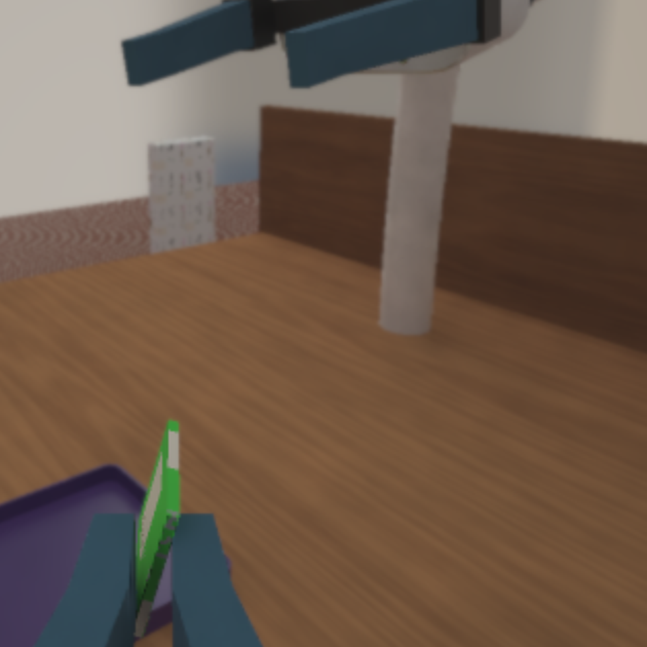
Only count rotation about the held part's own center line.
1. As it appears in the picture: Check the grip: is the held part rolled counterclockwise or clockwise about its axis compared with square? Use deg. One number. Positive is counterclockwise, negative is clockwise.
-16
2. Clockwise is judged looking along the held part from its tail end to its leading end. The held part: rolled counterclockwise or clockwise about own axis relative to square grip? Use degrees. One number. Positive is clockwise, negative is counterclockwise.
16
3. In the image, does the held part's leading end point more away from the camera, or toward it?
away
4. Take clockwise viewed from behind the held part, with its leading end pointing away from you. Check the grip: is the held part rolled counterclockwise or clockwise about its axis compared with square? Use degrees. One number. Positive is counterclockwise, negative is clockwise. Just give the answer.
-16
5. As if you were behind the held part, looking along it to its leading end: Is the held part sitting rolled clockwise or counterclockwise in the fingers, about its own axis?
clockwise
